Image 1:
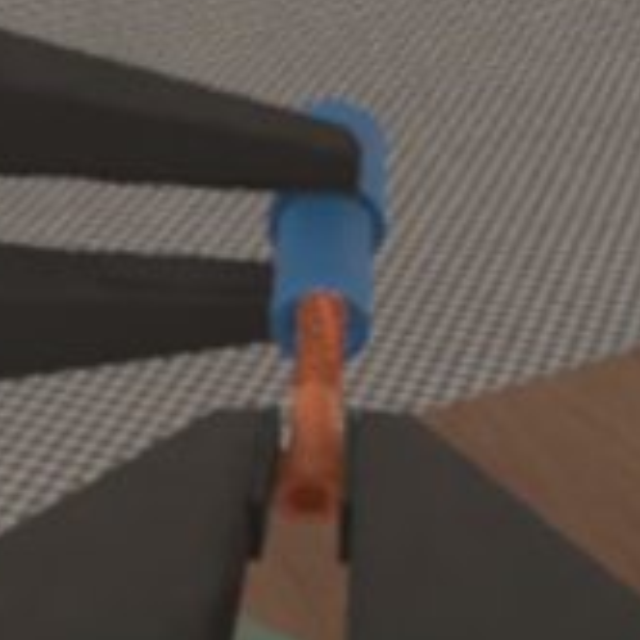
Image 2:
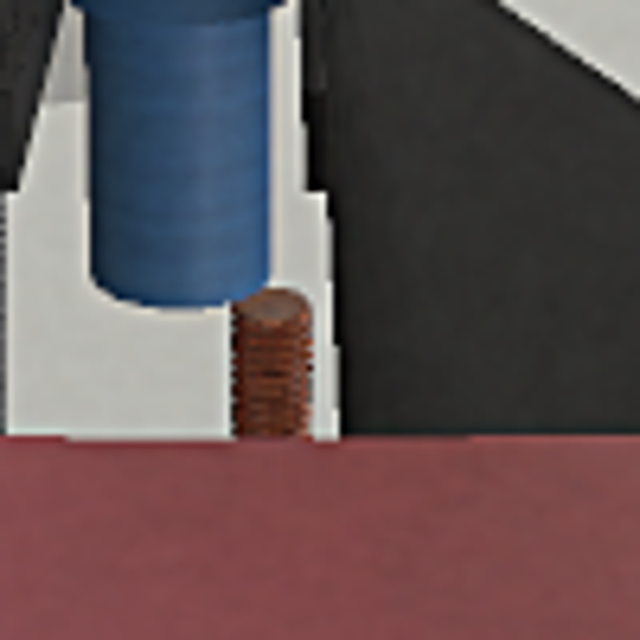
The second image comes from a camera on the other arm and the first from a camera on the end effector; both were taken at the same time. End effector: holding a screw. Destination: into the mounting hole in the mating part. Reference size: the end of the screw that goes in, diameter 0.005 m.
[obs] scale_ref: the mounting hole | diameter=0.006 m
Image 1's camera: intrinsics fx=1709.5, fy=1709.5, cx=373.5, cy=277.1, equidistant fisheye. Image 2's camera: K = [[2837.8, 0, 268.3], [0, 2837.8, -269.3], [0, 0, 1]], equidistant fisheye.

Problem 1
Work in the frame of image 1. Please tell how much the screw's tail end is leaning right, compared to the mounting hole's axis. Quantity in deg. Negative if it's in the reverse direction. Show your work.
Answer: Tip at (321, 307)
20 mm back along its center line: (313, 441)
If it were straight, that would be at (314, 441)
The difference has a component of 1.5 px left
At about 10.37 px/mm, that's 1.5 / 10.37 = 0.1 mm
Its tail end leans asin(0.1 / 20) = 0° that way
So: 0
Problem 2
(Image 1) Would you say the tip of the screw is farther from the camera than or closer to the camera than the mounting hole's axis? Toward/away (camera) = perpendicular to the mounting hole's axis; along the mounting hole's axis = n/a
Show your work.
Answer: Image 1: tip at (321, 307), mounting hole at (320, 330)
Image 2: tip at (271, 303), mounting hole at (181, 270)
Let g be the gap along the axis, d the offset away from image 1's camera, and s the offset to the right in image 1
s ≈ 0.0 mm
In image 1 it looks -2.5 mm out along the axis: 0.66 g + 0.75 d = -2.5
In image 2 it looks 2.1 mm out along the axis: 0.9 g - 0.43 s = 2.1
Solving: g = 2.3 mm, d = -5.4 mm
So: closer
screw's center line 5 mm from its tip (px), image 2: (271, 378)
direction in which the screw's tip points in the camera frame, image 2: [0.00, -0.97, -0.24]
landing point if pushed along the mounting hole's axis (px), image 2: (271, 268)
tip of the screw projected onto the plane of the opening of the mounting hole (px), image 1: (322, 293)
